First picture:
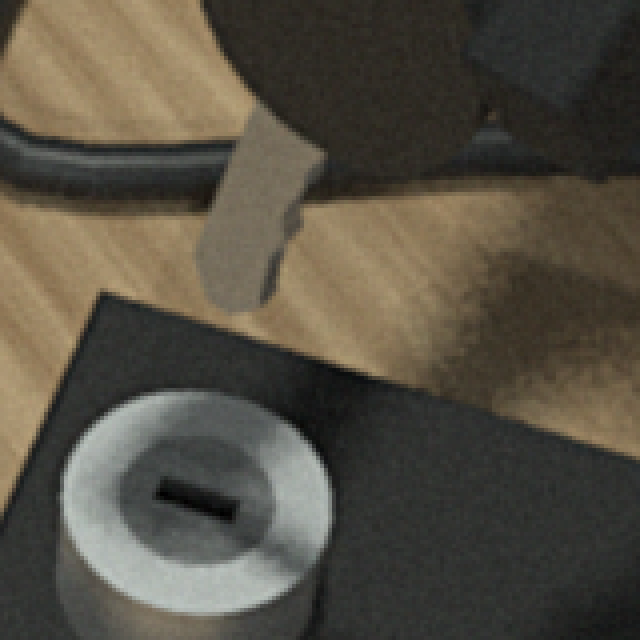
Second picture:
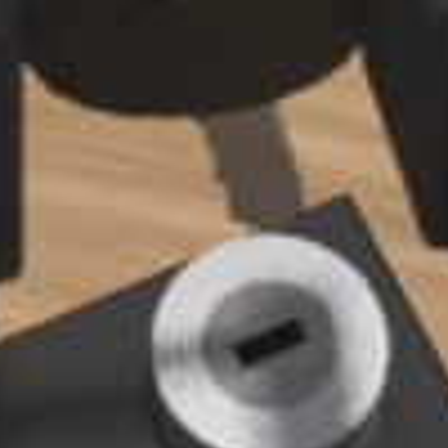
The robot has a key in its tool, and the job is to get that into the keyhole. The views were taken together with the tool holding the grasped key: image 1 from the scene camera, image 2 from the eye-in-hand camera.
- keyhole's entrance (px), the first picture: (197, 500)
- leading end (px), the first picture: (226, 298)
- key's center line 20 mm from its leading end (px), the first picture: (297, 133)
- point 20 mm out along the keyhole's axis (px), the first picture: (219, 347)
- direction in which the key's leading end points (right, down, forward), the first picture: [-0.21, 0.44, 0.87]
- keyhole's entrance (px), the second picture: (269, 343)
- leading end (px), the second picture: (269, 215)
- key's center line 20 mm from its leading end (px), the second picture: (226, 104)
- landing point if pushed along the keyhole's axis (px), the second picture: (269, 342)
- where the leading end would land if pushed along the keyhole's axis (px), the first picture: (196, 500)
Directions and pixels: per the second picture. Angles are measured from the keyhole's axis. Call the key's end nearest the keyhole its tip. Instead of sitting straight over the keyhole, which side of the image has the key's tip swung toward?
Right
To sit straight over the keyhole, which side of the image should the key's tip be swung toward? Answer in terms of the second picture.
Left
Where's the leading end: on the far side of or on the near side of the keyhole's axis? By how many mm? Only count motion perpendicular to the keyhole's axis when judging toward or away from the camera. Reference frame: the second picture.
0.1 mm to the far side
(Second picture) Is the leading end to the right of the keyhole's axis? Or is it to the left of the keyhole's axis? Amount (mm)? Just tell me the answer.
0.0 mm
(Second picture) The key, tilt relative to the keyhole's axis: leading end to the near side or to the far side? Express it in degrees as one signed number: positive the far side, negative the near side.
3
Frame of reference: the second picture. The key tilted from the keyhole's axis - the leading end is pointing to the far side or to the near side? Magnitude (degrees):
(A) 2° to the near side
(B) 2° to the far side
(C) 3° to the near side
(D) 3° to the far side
D
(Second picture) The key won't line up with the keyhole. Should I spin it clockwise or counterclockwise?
Spin it 19° counterclockwise.
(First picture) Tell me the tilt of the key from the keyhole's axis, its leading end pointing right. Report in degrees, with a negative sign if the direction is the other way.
-9
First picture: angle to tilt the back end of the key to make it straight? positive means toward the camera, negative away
-3°
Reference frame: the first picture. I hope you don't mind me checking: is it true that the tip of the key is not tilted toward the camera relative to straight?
Yes
